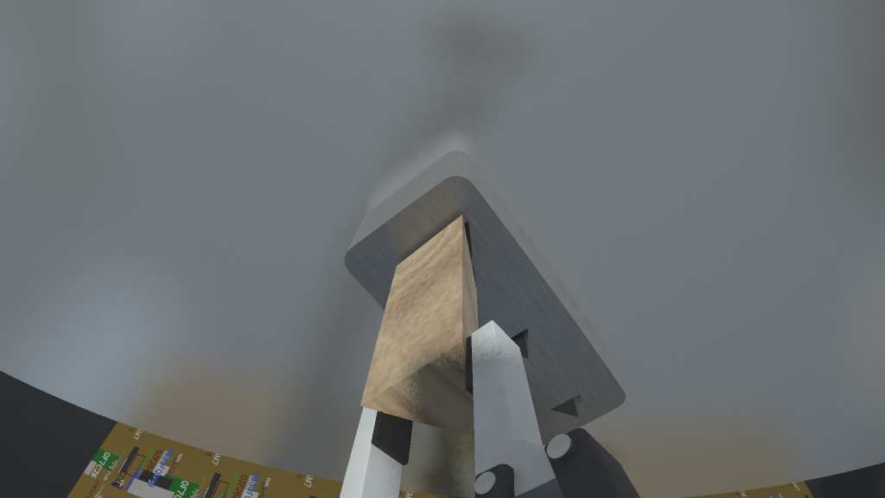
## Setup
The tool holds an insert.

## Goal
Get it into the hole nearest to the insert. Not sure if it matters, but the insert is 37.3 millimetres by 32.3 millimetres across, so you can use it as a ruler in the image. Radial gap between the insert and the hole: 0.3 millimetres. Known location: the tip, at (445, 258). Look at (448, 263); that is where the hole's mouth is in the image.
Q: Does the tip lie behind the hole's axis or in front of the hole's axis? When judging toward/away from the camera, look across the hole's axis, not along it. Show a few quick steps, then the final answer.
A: Tip at (445, 258), hole at (448, 263)
Gap along the axis ≈ 3.3 mm
Pushed straight in, it lands at (445, 255)
Its miss has a component of 8.1 px toward the viewer
Scale that way ≈ 2.04 px/mm
Offset = 8.1 / 2.04 = 4.0 mm
Answer: in front

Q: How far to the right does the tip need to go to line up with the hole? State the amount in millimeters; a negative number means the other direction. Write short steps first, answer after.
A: Tip at (445, 258), hole at (448, 263)
Gap along the axis ≈ 3.3 mm
Pushed straight in, it lands at (445, 255)
Its miss has a component of 3.3 px to the left
Scale that way ≈ 2.28 px/mm
Offset = 3.3 / 2.28 = 1.4 mm
Answer: 1.4

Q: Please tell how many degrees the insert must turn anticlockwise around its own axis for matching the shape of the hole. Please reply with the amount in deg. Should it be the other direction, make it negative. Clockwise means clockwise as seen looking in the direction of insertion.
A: -4

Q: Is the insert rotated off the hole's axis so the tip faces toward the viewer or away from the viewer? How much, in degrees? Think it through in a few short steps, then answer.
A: If it were straight, the insert would be seen about 27° from end-on
It's seen about 27° from end-on
Its tail end leans 27 - 27 = 0°
Answer: 0°
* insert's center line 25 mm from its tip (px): (442, 288)
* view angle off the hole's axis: 27°
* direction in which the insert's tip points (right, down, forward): [0.04, -0.43, 0.90]
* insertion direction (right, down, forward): [0.03, -0.43, 0.90]
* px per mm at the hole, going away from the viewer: 2.0
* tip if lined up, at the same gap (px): (448, 266)
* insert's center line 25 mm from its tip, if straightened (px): (443, 288)
